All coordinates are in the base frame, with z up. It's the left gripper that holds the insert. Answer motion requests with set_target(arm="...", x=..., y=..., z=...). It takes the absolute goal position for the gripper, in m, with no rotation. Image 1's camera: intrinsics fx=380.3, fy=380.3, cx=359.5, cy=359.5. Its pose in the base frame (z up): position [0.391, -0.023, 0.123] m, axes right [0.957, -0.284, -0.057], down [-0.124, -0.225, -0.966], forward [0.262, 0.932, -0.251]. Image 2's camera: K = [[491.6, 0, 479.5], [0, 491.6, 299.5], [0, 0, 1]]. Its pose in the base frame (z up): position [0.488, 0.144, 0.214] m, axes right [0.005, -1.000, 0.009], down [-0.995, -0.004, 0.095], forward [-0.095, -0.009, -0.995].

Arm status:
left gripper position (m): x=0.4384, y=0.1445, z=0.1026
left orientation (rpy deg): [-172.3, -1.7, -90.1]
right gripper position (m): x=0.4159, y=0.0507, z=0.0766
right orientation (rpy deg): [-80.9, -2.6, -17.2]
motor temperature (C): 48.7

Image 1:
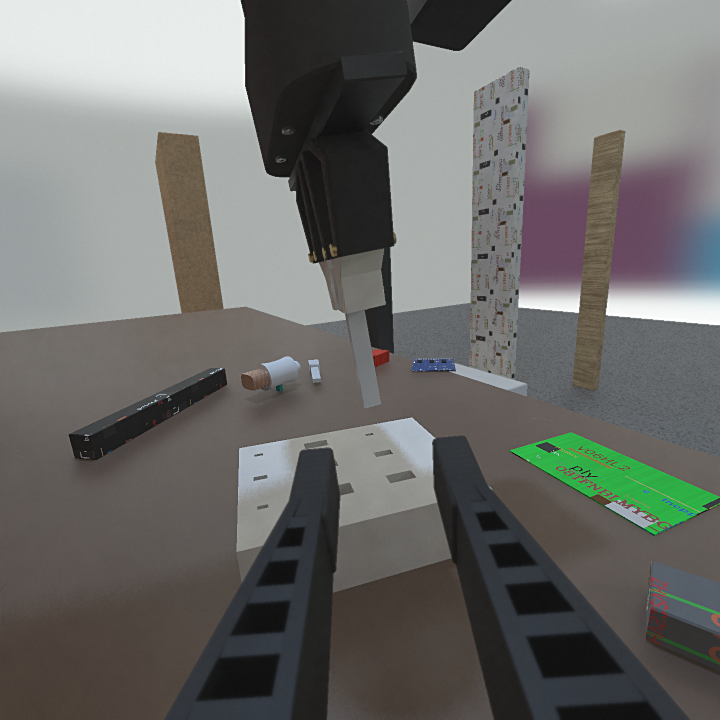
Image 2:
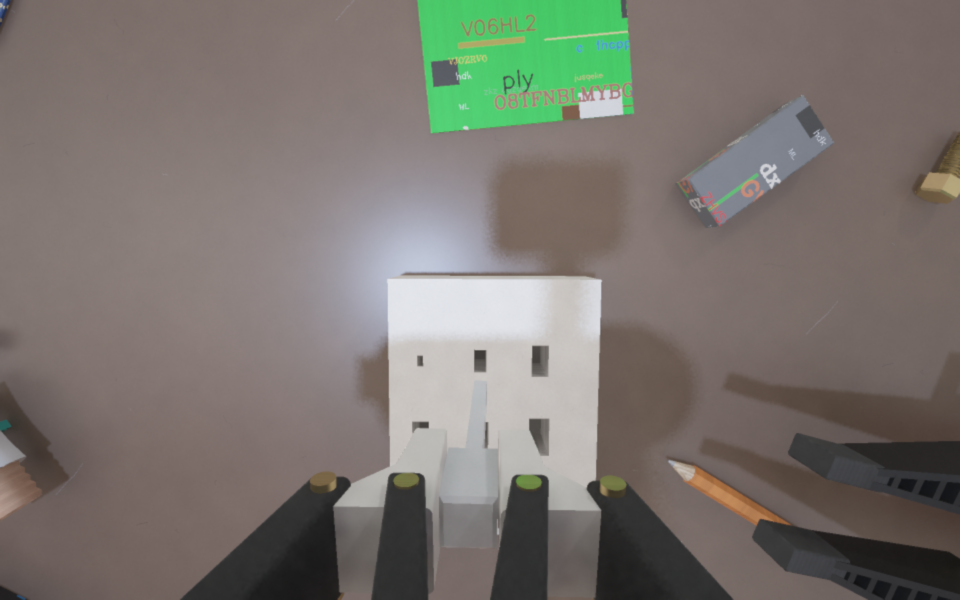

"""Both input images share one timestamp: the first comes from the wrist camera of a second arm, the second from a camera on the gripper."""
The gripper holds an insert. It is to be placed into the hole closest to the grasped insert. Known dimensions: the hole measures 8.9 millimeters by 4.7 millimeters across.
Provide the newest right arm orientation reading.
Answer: [-80.9, -2.6, -17.2]
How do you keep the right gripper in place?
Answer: set_target(arm="right", x=0.4159, y=0.0507, z=0.0766)
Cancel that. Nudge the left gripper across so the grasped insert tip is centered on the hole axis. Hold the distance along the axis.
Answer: set_target(arm="left", x=0.4431, y=0.1444, z=0.1026)
